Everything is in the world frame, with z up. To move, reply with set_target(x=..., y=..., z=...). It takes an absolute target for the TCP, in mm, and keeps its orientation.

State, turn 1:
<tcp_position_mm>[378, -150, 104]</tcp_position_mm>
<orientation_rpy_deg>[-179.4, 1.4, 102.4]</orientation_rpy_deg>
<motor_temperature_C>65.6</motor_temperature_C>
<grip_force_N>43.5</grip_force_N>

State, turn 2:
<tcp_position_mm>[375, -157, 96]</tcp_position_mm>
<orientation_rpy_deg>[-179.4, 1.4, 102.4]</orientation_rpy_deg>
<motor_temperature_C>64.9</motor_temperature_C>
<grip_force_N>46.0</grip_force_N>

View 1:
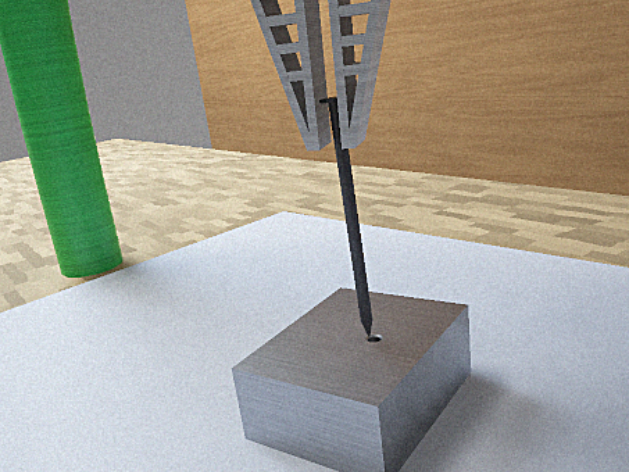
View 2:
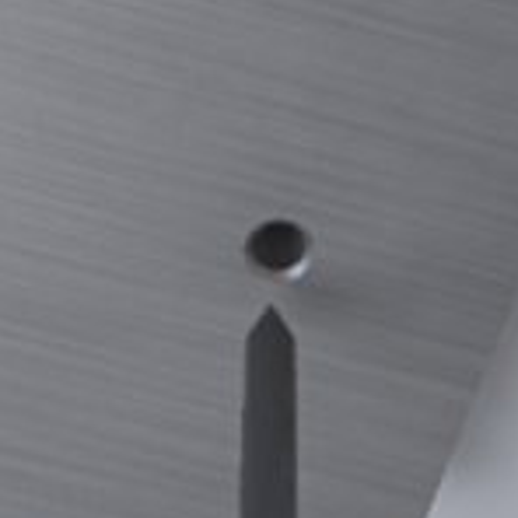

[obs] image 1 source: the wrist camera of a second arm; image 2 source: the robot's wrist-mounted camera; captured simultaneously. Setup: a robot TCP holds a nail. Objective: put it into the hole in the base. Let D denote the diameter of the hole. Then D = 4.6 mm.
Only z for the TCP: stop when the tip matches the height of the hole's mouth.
set_target(x=375, y=-157, z=93)
